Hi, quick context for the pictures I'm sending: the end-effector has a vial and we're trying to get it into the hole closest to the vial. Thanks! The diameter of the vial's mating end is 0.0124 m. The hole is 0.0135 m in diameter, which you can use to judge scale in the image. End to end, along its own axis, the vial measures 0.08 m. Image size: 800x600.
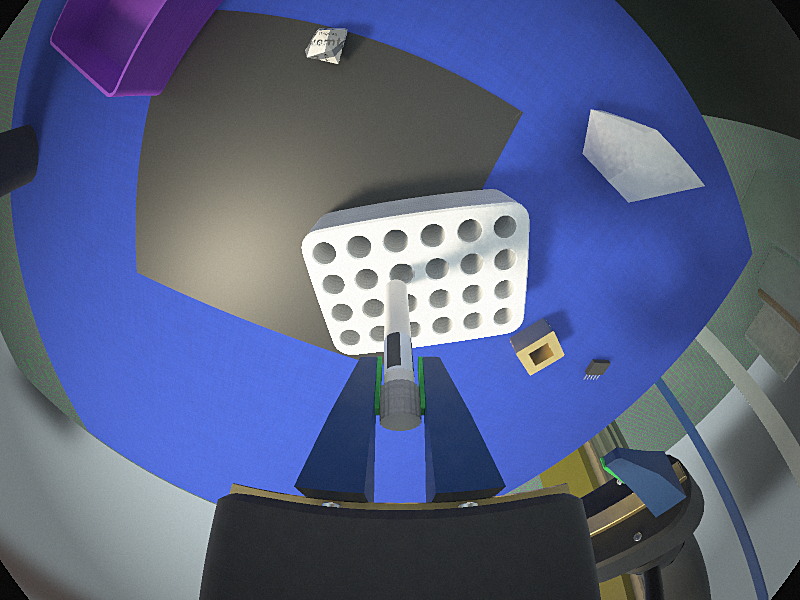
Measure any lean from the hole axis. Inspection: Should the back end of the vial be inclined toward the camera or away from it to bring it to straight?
The back end should be inclined 8° toward the camera.
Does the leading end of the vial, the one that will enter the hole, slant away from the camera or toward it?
toward
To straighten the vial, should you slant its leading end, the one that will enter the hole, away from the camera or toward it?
away
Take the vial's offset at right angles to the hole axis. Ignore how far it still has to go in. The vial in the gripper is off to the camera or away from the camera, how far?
Away from the camera, 4.1 mm.
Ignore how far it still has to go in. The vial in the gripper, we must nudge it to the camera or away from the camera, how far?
To the camera, 4.1 mm.
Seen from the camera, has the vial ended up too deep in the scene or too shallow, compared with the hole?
Too deep
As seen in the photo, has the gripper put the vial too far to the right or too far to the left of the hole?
It has put it too far to the left.
